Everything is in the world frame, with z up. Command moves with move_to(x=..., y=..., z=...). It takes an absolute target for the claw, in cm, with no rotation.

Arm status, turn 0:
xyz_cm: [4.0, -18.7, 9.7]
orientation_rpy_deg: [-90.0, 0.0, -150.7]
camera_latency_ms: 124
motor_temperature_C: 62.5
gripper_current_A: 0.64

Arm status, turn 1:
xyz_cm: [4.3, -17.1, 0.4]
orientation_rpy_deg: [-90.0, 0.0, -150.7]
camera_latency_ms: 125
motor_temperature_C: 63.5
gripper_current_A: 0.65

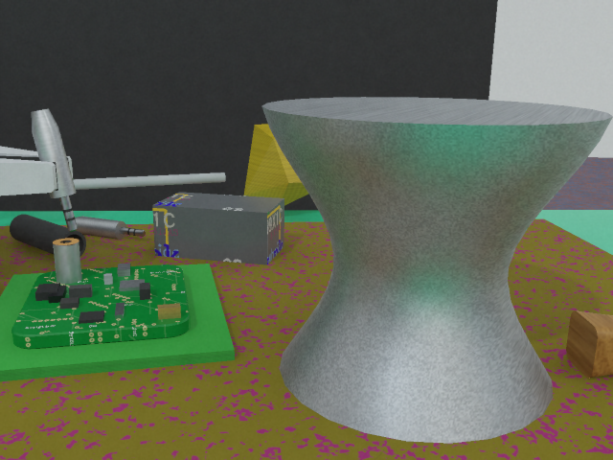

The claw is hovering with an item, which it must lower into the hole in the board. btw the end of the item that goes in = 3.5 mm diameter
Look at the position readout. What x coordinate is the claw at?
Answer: 4.3
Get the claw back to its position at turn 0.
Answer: move_to(x=4.0, y=-18.7, z=9.7)
